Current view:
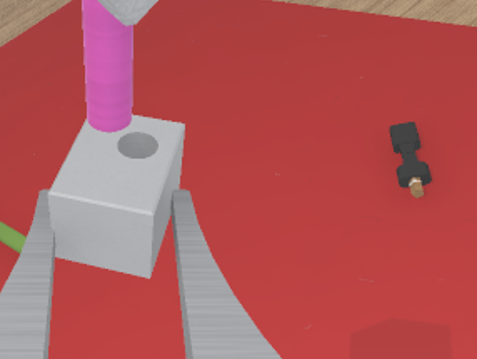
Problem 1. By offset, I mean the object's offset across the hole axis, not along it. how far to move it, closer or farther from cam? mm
farther, 23.0 mm
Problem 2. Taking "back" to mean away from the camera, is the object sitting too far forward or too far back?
too far forward
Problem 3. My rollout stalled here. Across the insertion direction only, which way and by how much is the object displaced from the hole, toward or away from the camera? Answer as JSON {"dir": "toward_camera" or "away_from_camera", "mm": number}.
{"dir": "toward_camera", "mm": 23.0}
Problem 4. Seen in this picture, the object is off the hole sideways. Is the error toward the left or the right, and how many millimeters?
Toward the left, 5.6 mm
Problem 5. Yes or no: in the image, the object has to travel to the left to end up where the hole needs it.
No
